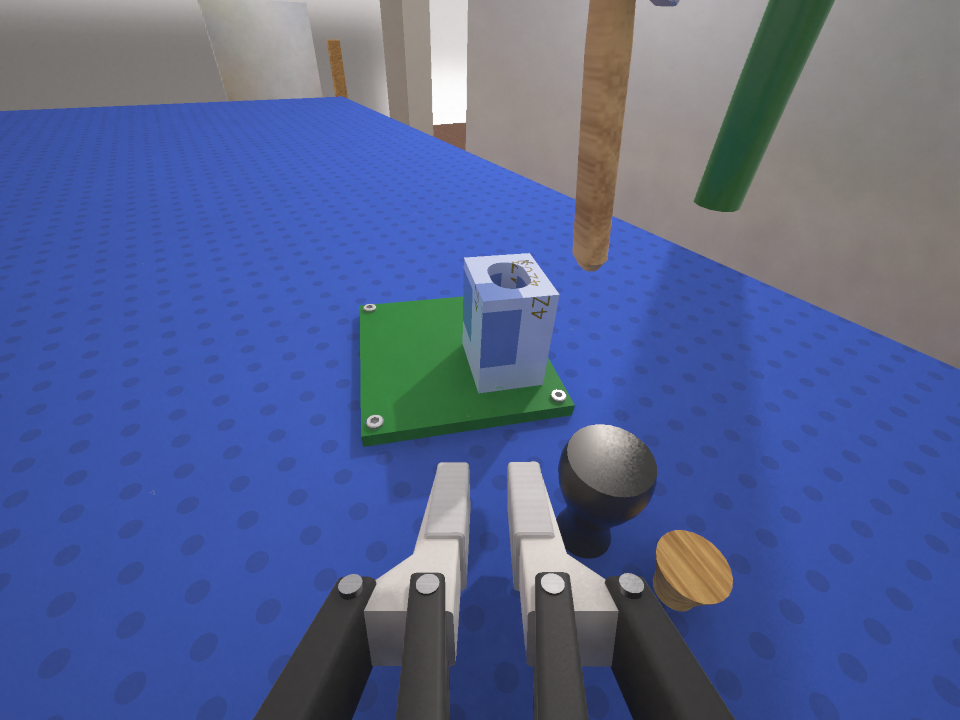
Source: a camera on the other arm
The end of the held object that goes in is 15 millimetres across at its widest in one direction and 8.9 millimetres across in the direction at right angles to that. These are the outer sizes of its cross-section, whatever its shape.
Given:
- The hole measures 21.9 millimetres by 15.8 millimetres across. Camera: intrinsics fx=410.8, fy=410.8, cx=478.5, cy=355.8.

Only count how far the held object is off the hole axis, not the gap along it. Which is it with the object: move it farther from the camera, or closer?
Move it farther from the camera, 9 mm.
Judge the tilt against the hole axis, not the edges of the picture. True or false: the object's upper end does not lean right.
true
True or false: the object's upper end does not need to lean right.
false
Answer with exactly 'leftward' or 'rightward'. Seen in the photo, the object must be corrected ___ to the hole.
leftward
